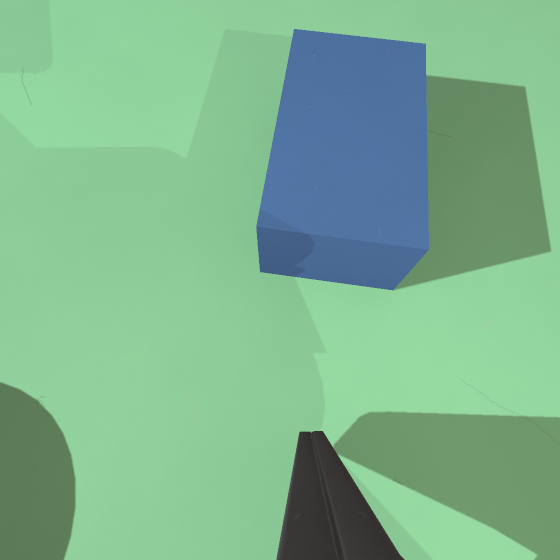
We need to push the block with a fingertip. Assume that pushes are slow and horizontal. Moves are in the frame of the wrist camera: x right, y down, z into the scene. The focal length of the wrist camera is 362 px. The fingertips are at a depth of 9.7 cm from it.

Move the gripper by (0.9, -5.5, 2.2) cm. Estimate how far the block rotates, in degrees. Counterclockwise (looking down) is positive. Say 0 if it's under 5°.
0

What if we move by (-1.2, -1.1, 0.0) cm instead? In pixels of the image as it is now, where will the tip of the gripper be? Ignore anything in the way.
(266, 402)

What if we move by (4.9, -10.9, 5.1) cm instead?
(421, 120)

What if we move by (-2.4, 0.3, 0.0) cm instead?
(221, 454)
